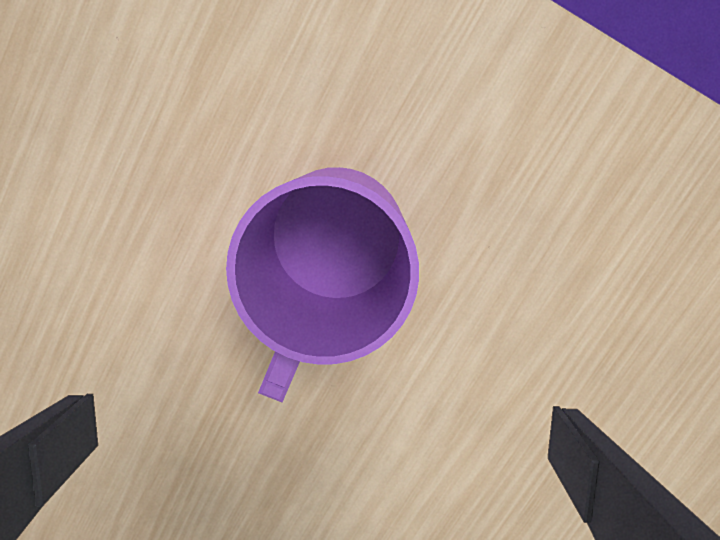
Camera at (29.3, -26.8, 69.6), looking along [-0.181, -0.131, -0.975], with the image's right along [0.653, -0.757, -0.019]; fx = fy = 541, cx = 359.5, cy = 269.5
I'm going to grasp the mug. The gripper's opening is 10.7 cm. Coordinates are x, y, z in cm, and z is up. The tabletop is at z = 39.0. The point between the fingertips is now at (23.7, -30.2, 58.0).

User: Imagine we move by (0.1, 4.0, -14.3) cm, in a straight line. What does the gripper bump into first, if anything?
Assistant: The mug

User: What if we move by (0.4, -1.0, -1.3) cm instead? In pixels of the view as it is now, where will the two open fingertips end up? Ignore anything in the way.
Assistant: (161, 406) and (571, 417)

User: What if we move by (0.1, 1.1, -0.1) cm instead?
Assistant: (62, 388) and (517, 400)

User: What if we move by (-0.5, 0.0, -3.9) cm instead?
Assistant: (150, 367) and (497, 376)

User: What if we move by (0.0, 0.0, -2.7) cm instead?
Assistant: (143, 372) and (518, 382)
